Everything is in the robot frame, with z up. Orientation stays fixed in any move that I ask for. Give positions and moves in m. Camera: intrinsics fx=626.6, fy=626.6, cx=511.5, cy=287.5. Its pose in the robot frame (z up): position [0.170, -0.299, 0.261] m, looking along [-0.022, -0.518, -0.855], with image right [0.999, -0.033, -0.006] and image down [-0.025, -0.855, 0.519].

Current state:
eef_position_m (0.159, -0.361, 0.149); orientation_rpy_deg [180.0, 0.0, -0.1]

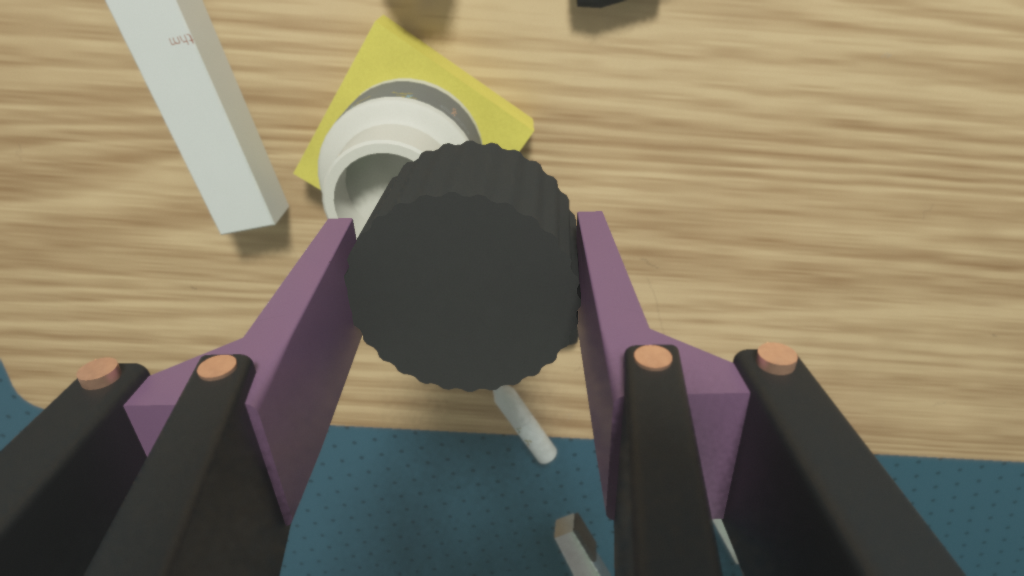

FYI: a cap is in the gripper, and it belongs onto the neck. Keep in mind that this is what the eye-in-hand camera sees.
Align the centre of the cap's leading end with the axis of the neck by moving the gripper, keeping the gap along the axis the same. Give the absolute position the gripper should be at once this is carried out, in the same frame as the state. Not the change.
(0.131, -0.371, 0.149)

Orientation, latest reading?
[180.0, 0.0, -0.1]
